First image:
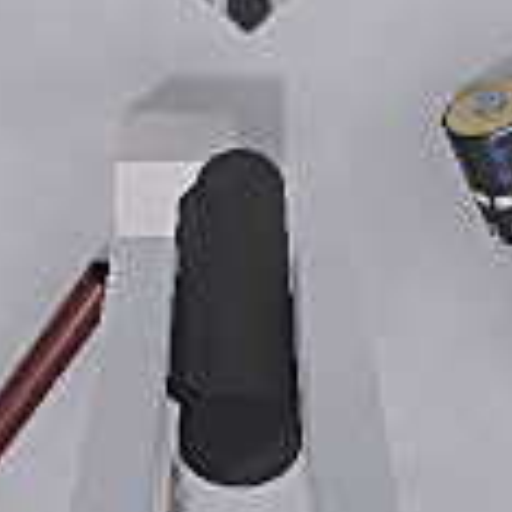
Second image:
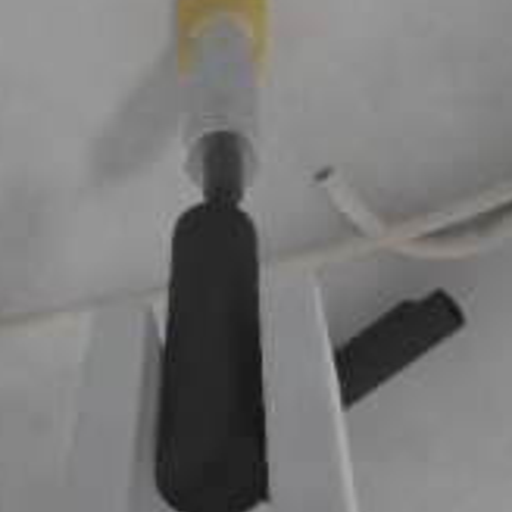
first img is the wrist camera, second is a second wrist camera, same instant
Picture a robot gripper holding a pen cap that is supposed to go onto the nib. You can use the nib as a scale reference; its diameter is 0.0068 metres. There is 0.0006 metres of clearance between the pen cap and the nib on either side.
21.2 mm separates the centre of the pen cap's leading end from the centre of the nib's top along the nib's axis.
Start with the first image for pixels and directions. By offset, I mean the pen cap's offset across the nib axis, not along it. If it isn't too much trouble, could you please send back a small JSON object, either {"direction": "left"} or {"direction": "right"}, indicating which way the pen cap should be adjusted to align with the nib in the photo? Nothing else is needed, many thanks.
{"direction": "right"}
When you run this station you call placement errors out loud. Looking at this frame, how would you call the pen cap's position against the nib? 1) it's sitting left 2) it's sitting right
1
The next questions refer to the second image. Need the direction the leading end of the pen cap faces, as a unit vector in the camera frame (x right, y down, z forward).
[-0.01, -0.42, 0.91]
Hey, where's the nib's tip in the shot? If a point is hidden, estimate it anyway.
[223, 218]
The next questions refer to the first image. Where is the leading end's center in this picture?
[239, 186]
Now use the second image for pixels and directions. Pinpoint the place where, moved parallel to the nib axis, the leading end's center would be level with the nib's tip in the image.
[214, 151]
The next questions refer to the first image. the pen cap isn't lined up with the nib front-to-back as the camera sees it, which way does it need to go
forward, toward the camera
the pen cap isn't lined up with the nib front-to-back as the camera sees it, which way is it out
back, away from the camera
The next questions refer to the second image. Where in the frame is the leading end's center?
[214, 235]
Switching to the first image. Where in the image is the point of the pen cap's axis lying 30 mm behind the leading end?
[239, 363]
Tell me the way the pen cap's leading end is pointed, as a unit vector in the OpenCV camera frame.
[0.00, -0.40, 0.92]
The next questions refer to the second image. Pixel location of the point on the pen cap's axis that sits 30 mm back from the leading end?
[213, 404]
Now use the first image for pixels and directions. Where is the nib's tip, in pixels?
[248, 26]
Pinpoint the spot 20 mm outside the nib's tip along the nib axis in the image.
[250, 93]
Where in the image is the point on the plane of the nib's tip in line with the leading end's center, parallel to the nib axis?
[239, 104]
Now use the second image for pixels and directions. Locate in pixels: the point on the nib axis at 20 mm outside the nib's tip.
[224, 303]
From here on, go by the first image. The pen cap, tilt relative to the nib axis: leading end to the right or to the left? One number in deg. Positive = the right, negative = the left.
0
